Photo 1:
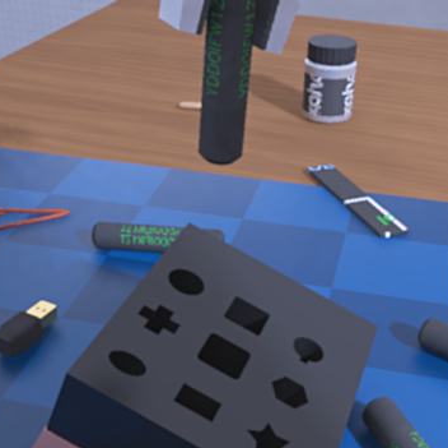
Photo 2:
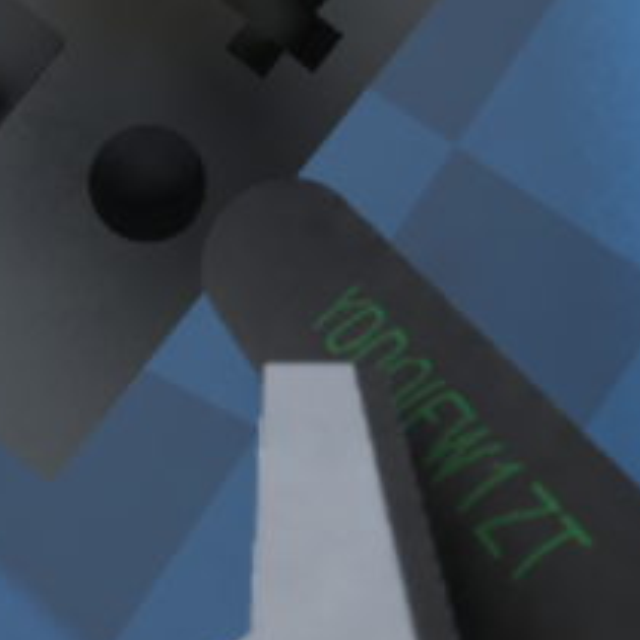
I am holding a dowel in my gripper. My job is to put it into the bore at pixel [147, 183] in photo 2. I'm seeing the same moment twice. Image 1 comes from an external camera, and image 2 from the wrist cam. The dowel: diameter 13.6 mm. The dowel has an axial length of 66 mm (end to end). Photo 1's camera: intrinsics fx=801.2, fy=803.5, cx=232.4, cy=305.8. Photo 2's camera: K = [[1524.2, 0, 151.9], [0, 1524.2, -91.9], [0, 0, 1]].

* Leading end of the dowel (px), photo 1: (219, 158)
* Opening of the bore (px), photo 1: (186, 282)
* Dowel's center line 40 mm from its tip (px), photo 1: (230, 25)
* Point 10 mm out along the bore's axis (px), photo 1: (195, 261)
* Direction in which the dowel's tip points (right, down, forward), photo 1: [-0.08, 0.81, 0.57]
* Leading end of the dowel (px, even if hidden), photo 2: (275, 249)
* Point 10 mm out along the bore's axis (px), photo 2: (148, 198)
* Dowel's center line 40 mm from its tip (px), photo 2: (508, 530)
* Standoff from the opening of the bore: 55 mm
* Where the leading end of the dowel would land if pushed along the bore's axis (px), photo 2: (232, 150)
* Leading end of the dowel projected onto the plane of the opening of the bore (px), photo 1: (163, 287)
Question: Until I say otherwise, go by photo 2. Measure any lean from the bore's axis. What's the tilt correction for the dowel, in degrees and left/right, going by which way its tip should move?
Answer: 13.7° right
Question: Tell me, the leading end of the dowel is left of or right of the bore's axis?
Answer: Right
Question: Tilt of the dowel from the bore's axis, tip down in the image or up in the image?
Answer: Up
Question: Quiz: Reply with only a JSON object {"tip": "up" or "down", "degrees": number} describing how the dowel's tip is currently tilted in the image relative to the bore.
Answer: {"tip": "up", "degrees": 10.9}
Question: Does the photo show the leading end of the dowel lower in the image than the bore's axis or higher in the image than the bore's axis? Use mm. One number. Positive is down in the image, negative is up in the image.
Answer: -4
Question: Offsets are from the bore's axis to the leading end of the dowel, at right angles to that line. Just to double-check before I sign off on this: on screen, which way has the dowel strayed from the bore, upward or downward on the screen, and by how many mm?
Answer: Upward, 4 mm
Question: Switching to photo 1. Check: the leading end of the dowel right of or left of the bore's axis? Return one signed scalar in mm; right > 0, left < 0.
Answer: -6
